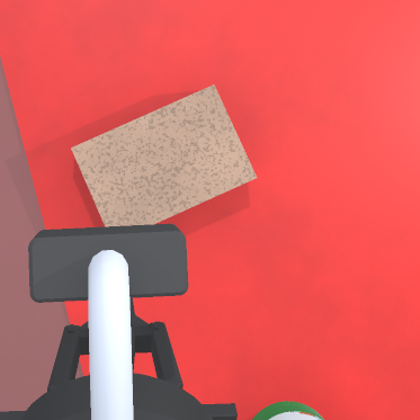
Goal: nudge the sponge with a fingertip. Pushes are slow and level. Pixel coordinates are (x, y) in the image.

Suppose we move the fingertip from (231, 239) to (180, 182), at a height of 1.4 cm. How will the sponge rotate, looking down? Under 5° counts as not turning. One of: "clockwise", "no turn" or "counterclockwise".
no turn
